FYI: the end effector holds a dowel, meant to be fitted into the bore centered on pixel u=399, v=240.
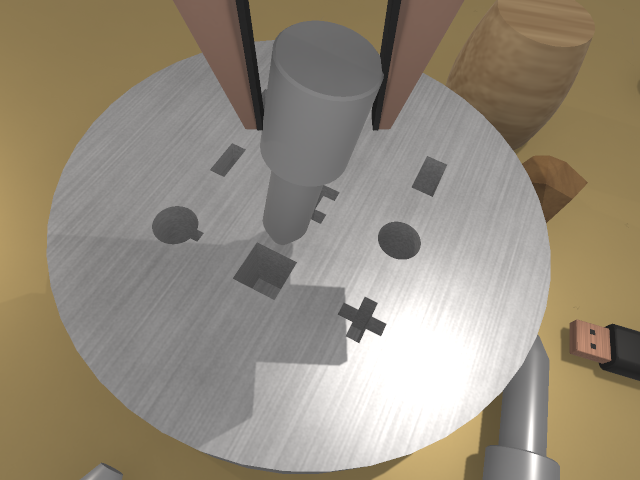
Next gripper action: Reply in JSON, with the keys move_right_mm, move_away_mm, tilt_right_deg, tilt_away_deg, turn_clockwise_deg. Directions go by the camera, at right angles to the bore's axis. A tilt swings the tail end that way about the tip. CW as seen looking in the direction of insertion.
{"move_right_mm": 35.0, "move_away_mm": 12.2, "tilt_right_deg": -6, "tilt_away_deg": -1, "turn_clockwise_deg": 0}
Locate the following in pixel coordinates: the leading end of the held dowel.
[282, 235]
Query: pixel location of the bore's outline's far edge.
[403, 222]
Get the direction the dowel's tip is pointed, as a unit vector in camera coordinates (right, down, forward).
[-0.20, 0.46, 0.86]
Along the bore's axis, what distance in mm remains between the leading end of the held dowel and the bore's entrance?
3.7 mm
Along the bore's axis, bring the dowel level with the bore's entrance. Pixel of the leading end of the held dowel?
[281, 241]
